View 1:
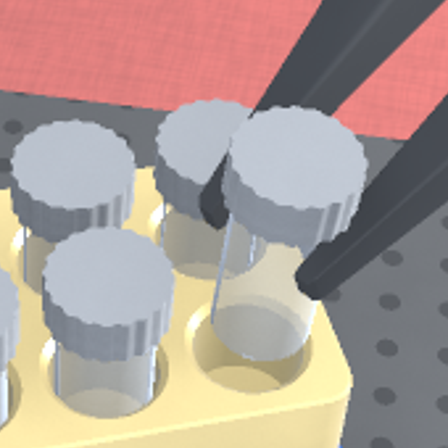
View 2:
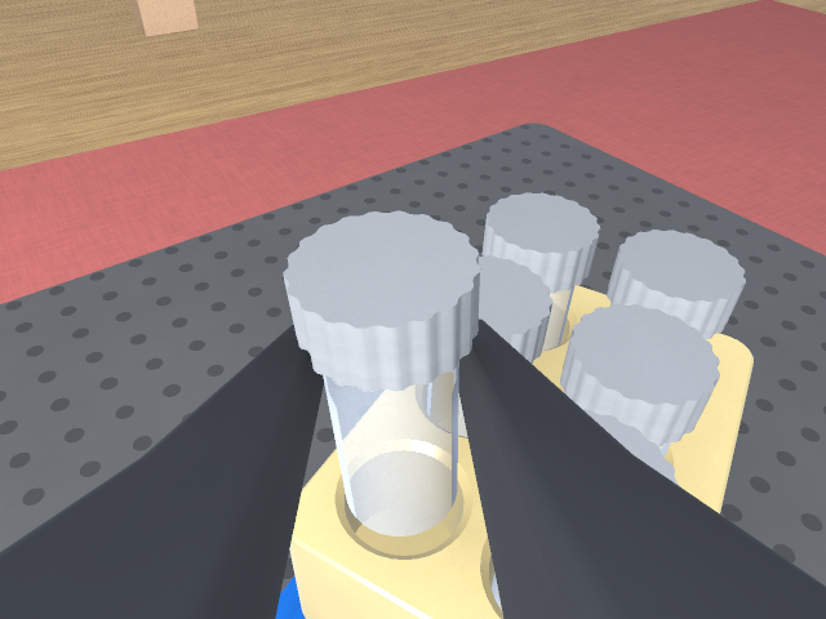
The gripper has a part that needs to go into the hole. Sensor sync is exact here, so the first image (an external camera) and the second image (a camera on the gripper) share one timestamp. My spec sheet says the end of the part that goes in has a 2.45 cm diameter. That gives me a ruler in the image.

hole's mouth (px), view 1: (248, 342)
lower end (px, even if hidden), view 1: (259, 322)
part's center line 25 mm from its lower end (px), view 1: (274, 258)
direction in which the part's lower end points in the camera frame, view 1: [-0.05, 0.66, 0.75]
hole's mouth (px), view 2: (404, 494)
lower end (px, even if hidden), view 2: (401, 487)
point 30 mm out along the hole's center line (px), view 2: (406, 408)
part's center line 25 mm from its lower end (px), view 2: (395, 413)
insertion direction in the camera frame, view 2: [-0.02, 0.76, 0.65]
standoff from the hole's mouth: 6 mm
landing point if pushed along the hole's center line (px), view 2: (401, 503)
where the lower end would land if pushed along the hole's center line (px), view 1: (257, 338)

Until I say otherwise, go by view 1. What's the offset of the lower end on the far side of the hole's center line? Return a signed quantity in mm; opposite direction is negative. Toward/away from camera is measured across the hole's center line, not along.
2

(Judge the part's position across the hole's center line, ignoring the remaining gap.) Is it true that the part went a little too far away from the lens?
Yes

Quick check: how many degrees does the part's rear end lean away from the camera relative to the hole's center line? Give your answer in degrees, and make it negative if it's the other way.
-2

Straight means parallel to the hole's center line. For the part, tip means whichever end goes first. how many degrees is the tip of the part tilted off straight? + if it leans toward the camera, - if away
-2°
